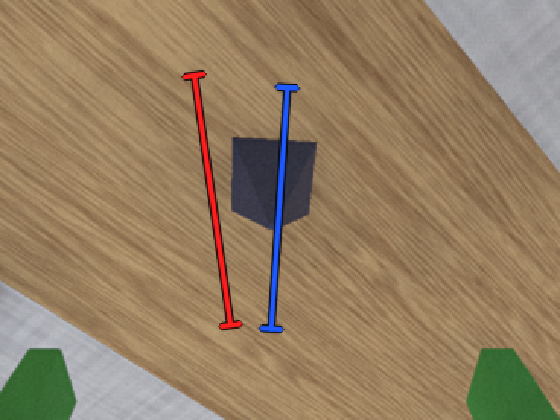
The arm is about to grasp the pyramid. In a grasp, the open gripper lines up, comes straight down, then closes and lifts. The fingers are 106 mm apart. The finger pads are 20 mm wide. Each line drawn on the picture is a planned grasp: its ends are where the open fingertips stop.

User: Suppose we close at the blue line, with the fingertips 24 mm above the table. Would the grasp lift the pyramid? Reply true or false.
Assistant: true
